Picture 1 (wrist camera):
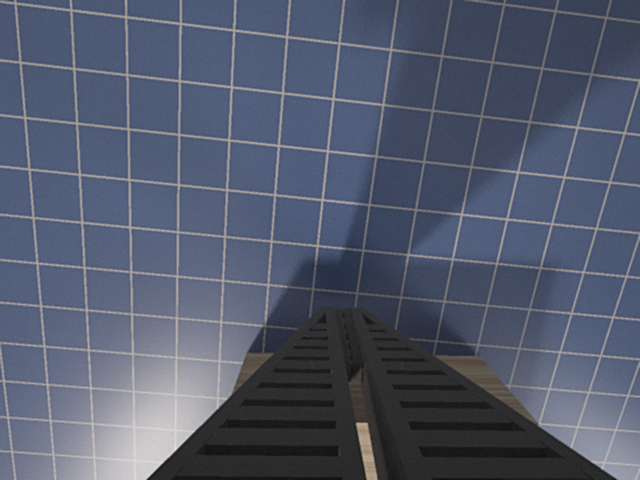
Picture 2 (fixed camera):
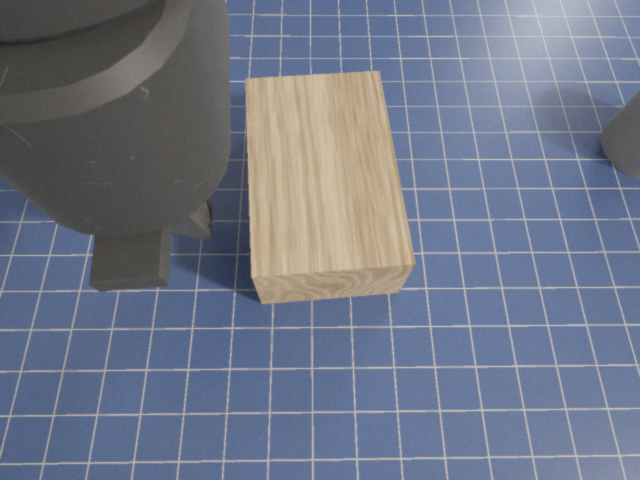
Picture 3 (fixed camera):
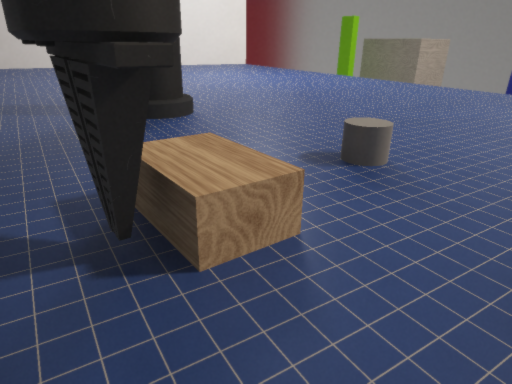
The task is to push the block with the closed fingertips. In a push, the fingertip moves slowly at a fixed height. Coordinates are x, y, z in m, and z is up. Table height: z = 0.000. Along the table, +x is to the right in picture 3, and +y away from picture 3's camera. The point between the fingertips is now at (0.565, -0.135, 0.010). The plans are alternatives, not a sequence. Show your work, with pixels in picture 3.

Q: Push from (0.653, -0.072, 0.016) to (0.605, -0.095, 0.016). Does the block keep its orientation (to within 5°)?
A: Center of mass: (206, 187)
Path: (305, 173) to (221, 186)
The line of the push goes through the center of mass.
That leaves almost no lever to turn it.
Answer: Yes

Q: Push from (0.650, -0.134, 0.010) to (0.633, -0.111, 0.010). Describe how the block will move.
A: Center of mass: (206, 187)
Path: (315, 232) to (274, 209)
Looking along the push, its line passes 0.021 m right of the center of mass.
Pushing on the right turns it counterclockwise.
Answer: It slides, and turns counterclockwise by about 10° (seen from above).

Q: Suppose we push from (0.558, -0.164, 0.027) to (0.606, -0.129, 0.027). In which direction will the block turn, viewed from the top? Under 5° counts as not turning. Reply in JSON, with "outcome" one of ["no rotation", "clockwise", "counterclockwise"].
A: Center of mass: (206, 187)
Path: (63, 230) to (213, 192)
Looking along the push, its line passes 0.029 m right of the center of mass.
Pushing on the right turns it counterclockwise.
Answer: {"outcome": "counterclockwise"}

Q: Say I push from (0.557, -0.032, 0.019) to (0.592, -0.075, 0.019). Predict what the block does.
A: Center of mass: (206, 187)
Path: (158, 147) to (201, 168)
Looking along the push, its line passes 0.010 m left of the center of mass.
Pushing on the left turns it clockwise.
Answer: It slides, and turns clockwise by about 5° (seen from above).

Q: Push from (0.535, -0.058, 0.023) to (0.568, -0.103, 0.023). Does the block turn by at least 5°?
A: Center of mass: (206, 187)
Path: (112, 152) to (145, 178)
Looking along the push, its line passes 0.027 m right of the center of mass.
Pushing on the right turns it counterclockwise.
Answer: Yes

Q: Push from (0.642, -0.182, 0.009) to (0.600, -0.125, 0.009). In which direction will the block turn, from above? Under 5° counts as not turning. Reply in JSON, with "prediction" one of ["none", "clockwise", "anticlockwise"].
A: Center of mass: (206, 187)
Path: (311, 309) to (203, 224)
Looking along the push, its line passes 0.014 m left of the center of mass.
Pushing on the left turns it clockwise.
Answer: {"prediction": "clockwise"}

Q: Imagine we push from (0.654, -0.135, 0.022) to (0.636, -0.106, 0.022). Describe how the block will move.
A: Center of mass: (206, 187)
Path: (327, 209) to (281, 183)
Looking along the push, its line passes 0.029 m right of the center of mass.
Pushing on the right turns it counterclockwise.
Answer: It slides, and turns counterclockwise by about 15° (seen from above).
